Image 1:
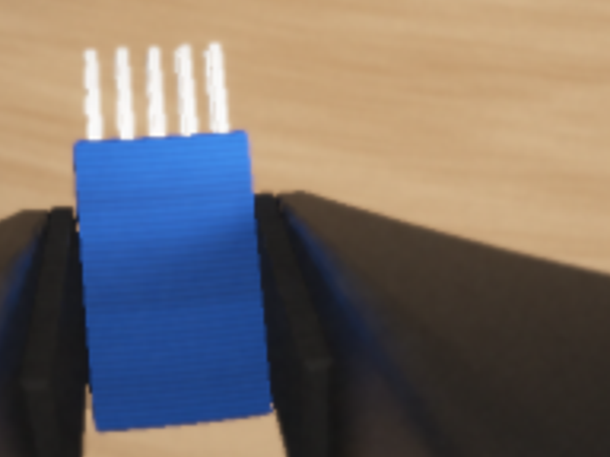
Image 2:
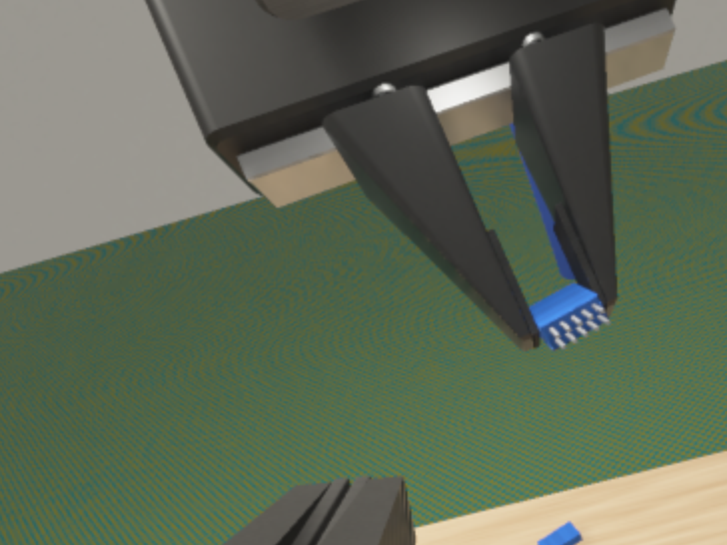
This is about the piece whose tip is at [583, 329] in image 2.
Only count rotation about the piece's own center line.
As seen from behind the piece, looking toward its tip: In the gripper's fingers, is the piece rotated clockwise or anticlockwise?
Clockwise

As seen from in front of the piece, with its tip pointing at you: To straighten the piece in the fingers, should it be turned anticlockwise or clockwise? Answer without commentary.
Clockwise

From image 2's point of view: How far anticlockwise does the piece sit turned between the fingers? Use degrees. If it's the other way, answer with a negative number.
7

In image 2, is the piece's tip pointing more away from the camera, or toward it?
Toward
